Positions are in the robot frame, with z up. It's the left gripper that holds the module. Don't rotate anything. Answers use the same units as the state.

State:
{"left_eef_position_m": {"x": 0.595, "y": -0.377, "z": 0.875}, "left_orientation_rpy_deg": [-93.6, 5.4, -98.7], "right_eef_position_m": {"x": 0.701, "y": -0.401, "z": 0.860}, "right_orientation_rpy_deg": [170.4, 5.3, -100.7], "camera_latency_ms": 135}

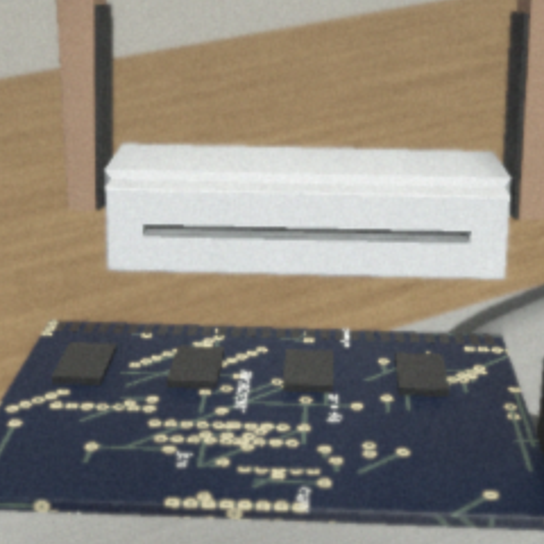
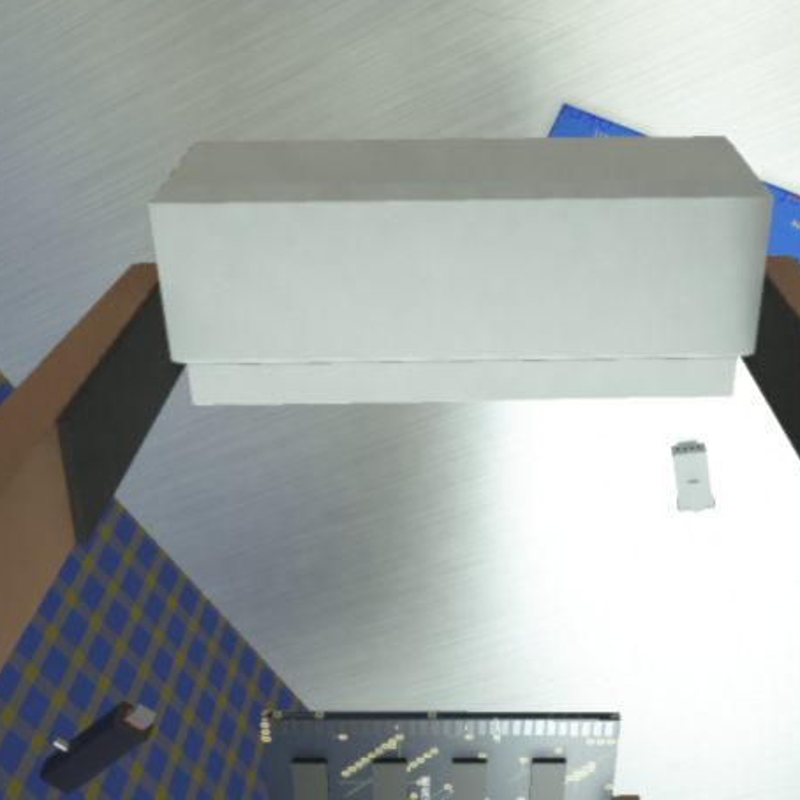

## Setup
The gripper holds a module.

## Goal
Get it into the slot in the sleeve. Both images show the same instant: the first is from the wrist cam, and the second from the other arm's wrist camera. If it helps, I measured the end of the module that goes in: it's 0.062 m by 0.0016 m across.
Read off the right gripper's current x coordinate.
0.701 m
